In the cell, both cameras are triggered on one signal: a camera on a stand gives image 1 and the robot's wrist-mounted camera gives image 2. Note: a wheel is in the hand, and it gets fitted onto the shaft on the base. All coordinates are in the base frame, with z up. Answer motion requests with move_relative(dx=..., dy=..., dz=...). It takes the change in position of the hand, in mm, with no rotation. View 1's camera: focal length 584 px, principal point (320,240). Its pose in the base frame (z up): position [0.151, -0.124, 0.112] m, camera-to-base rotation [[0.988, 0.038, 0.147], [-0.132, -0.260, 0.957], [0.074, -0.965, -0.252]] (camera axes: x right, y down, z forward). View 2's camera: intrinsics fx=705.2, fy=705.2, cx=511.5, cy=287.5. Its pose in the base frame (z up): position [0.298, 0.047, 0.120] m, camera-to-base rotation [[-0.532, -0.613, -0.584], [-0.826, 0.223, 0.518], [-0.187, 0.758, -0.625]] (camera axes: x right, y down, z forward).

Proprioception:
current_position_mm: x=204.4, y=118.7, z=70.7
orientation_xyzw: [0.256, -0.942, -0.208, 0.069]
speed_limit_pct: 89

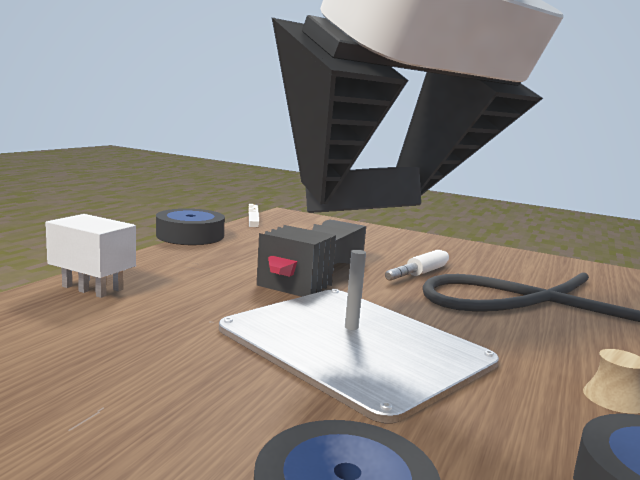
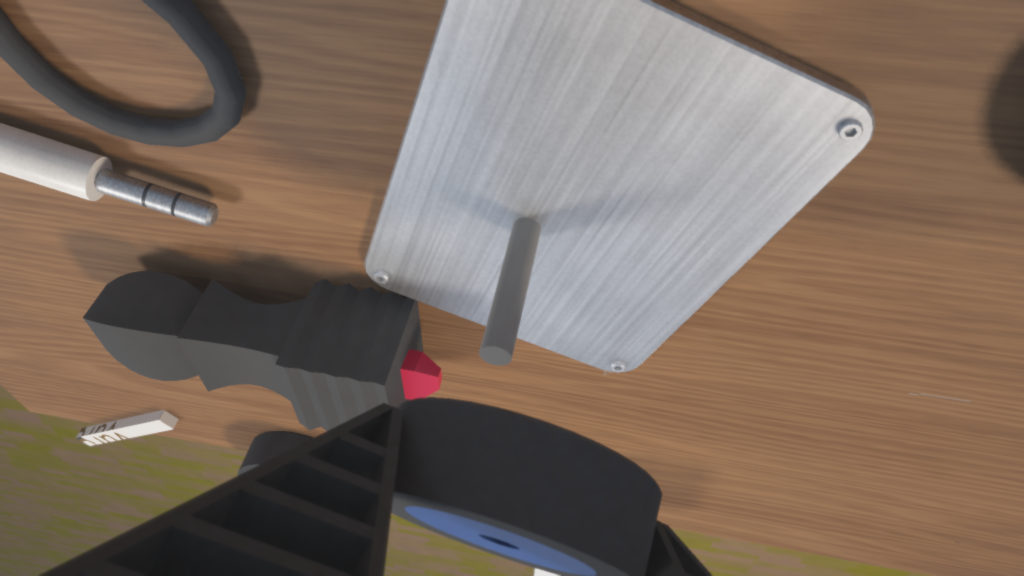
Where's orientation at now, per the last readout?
[0.256, -0.942, -0.208, 0.069]
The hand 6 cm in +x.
move_relative(dx=60.0, dy=0.0, dz=0.0)
